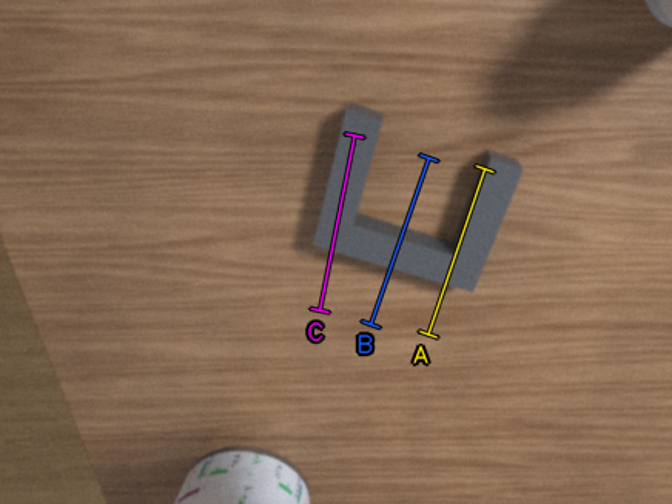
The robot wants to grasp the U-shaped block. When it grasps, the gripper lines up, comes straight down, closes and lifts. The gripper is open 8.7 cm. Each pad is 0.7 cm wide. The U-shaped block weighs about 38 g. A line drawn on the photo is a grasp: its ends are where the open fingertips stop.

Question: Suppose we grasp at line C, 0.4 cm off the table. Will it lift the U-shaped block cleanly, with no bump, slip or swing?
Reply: No.
